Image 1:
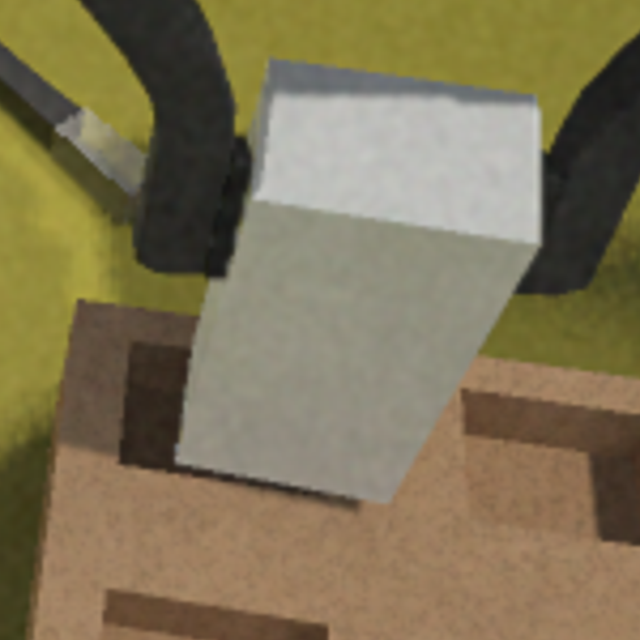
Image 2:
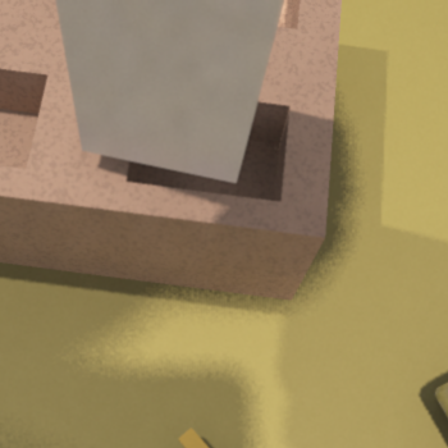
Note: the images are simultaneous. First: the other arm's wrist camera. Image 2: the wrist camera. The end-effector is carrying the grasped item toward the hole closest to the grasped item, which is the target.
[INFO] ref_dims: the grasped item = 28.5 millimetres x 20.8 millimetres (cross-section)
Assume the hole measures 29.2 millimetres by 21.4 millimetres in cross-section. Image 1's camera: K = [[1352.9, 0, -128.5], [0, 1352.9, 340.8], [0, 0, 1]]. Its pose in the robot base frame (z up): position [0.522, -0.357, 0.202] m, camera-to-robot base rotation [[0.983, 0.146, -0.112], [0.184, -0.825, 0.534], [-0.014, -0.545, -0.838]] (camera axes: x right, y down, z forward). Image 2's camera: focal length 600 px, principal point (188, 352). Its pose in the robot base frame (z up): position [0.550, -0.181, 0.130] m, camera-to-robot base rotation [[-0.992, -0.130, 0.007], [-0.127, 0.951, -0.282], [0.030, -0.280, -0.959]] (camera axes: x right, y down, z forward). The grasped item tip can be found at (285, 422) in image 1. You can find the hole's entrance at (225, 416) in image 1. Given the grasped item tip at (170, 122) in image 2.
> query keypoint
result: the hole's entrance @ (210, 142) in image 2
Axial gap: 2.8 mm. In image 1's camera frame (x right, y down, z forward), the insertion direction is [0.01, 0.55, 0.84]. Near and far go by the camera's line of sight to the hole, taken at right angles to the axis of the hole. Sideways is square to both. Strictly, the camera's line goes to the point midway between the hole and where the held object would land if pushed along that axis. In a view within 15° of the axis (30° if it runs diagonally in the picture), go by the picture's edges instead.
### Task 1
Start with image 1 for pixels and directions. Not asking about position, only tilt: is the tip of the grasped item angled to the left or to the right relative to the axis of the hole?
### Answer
right

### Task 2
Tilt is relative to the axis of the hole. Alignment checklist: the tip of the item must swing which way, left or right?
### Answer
left

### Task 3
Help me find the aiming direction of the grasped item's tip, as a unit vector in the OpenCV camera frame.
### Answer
[0.05, 0.56, 0.83]

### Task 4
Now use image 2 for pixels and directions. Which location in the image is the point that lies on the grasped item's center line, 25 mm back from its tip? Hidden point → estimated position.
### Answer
(176, 13)

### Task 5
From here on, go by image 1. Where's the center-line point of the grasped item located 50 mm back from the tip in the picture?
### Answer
(377, 193)

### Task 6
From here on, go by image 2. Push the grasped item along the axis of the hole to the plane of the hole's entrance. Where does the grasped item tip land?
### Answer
(170, 131)

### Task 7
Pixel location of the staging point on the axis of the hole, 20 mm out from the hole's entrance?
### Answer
(218, 65)

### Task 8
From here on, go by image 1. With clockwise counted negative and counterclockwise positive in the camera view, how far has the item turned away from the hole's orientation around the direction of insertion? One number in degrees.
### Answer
-3.8°

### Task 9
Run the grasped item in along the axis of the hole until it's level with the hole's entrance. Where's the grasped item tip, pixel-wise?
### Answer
(280, 432)

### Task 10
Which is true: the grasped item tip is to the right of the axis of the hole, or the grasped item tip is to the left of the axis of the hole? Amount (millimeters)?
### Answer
right, 7.8 mm

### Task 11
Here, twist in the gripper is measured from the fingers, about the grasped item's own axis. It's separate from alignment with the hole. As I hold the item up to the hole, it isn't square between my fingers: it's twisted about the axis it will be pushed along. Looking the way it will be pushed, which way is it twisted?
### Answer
Clockwise

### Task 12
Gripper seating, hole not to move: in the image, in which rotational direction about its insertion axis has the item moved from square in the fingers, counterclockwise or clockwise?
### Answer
Clockwise

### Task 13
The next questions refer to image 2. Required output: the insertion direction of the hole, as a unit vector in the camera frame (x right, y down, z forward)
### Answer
[-0.03, 0.28, 0.96]

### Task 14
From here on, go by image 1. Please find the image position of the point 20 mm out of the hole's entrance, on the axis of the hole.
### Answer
(256, 340)

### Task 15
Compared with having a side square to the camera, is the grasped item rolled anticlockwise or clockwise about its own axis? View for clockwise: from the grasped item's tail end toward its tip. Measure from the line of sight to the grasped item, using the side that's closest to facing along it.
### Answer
anticlockwise

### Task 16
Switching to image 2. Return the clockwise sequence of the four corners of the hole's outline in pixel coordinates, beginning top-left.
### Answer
(142, 86), (290, 105), (281, 201), (125, 181)

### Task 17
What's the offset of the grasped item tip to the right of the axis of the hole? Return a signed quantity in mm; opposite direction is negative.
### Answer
-7.7

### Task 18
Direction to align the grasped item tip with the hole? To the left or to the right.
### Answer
right
